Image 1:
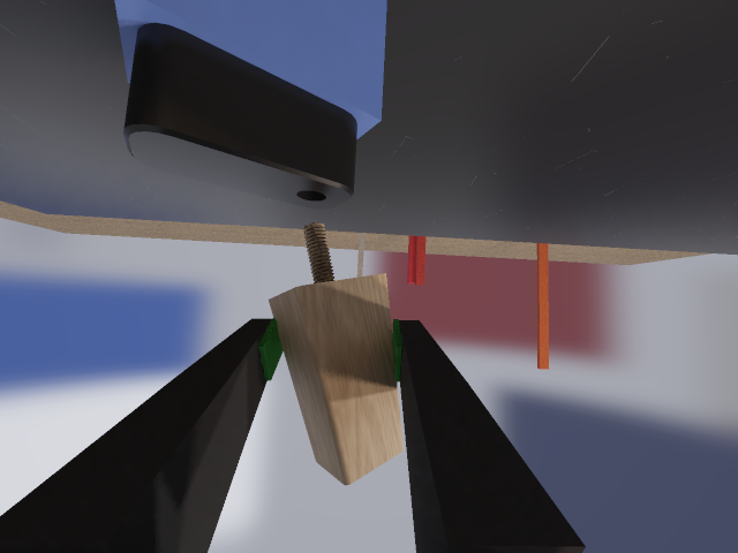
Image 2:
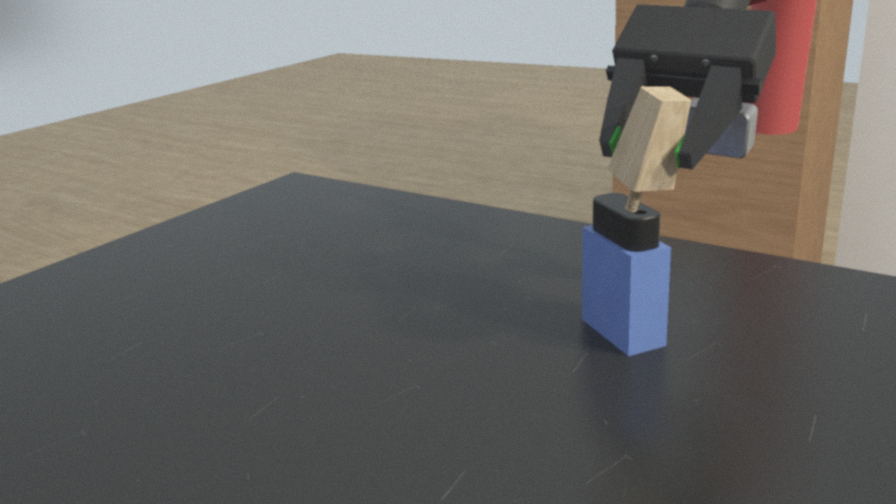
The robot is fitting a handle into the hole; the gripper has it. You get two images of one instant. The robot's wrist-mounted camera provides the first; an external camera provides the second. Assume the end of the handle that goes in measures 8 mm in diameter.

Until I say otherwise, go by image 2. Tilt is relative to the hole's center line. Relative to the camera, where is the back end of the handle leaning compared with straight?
Toward the camera

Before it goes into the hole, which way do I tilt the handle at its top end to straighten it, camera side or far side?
Far side

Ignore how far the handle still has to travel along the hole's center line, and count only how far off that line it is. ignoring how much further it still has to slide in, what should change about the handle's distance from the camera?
make it farther

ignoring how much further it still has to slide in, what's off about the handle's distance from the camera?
it's too close

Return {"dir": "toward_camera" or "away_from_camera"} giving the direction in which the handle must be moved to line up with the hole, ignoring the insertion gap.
{"dir": "away_from_camera"}

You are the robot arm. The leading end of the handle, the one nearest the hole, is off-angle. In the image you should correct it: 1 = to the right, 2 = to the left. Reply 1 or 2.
1

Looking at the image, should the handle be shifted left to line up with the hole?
No

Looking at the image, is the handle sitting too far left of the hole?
Yes
